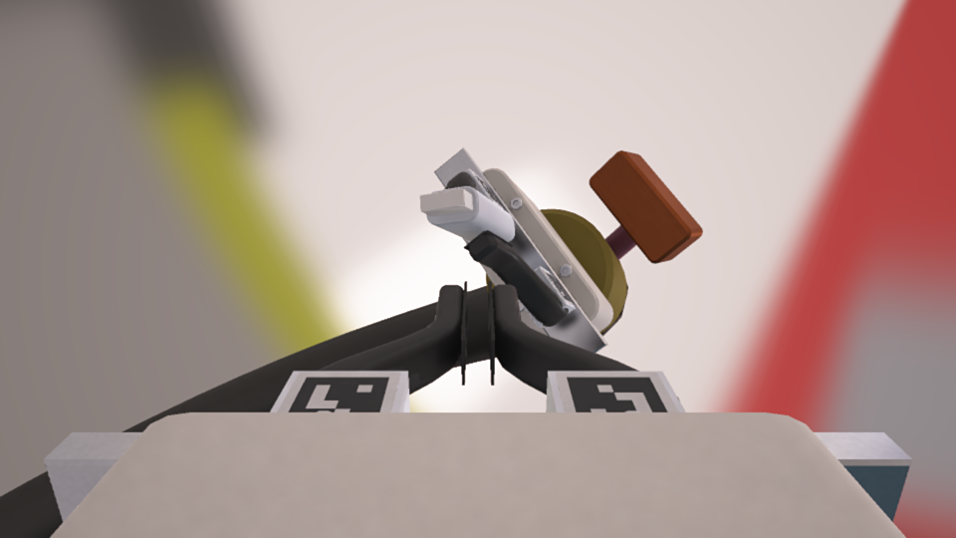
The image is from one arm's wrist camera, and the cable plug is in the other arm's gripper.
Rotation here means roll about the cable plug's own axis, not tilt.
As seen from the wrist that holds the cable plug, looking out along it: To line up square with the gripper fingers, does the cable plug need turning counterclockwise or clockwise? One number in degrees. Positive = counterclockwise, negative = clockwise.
-32
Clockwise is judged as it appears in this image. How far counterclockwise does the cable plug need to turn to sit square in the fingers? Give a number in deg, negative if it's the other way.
32
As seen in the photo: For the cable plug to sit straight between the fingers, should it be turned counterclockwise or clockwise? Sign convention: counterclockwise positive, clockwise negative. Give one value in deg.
32
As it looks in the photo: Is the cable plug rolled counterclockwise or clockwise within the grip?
clockwise
